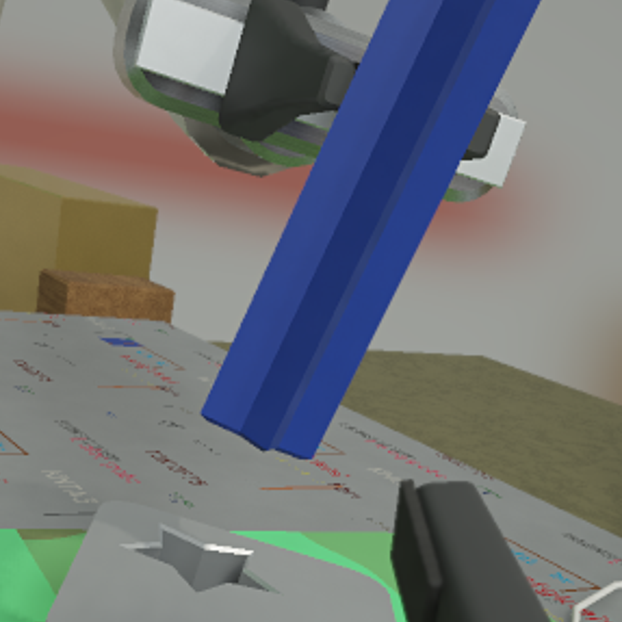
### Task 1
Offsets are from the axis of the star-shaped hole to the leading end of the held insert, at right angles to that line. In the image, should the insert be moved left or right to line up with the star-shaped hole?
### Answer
Left
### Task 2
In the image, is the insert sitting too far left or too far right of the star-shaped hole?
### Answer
Right
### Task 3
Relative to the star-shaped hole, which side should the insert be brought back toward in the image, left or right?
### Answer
Left
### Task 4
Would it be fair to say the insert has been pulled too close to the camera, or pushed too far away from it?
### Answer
pushed
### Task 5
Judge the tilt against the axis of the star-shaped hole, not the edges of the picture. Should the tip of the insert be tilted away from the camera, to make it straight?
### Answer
Yes
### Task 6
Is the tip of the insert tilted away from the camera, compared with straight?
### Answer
No
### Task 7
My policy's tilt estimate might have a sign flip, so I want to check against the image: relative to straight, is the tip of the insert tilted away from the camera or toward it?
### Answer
The tip is tilted toward the camera.
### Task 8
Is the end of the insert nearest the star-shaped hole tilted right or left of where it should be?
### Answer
left
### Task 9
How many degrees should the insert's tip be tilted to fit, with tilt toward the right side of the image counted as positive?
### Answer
7.5°
